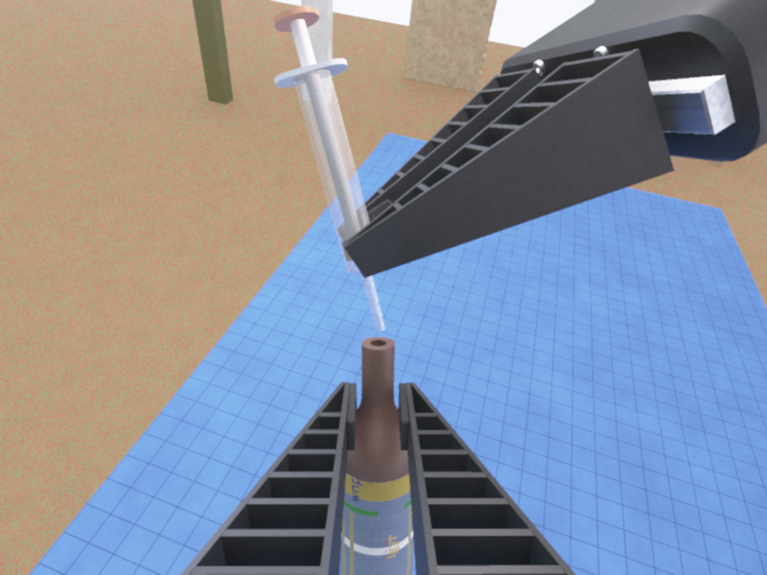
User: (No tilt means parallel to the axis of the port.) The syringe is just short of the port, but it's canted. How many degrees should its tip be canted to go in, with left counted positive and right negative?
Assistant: +15°

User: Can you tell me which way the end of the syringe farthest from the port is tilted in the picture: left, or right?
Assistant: Left

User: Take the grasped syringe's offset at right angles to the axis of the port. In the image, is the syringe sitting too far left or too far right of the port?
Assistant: Right

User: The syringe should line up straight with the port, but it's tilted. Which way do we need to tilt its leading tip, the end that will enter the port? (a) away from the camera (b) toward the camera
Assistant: a

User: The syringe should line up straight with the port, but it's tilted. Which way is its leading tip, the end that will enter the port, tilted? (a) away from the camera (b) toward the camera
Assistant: b

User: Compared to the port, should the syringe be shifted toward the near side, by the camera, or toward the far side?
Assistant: Toward the near side, 3.3 mm.

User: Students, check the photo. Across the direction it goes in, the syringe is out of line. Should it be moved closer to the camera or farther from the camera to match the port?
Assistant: Closer
